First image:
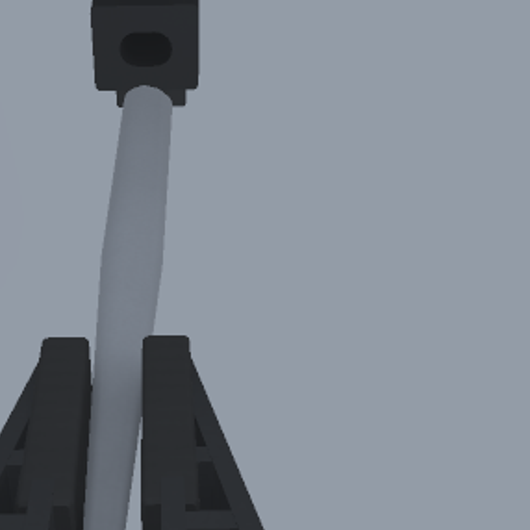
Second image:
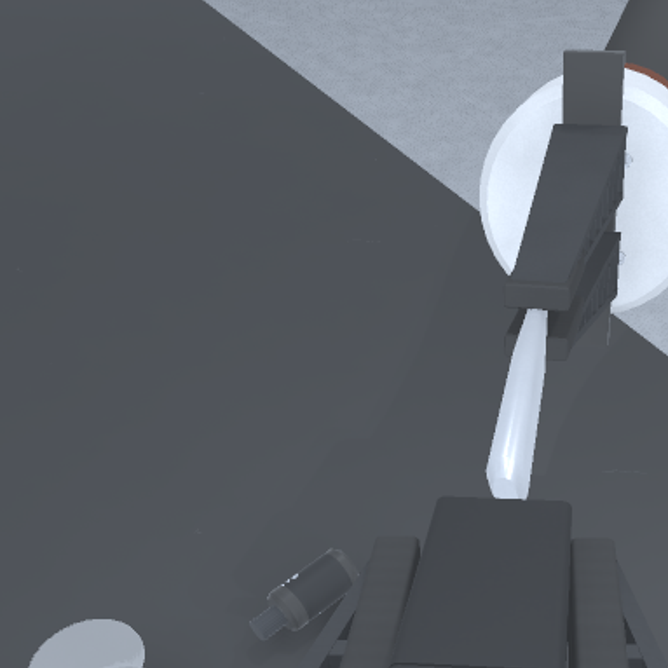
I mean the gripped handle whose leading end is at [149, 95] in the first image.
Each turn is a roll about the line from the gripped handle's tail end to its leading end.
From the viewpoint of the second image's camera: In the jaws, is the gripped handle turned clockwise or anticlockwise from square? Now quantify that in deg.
anticlockwise, 14°
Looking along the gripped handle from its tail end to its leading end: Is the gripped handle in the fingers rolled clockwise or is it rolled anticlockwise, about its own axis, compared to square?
clockwise
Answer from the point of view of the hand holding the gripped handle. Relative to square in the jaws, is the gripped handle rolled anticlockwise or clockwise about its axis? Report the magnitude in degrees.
clockwise, 14°
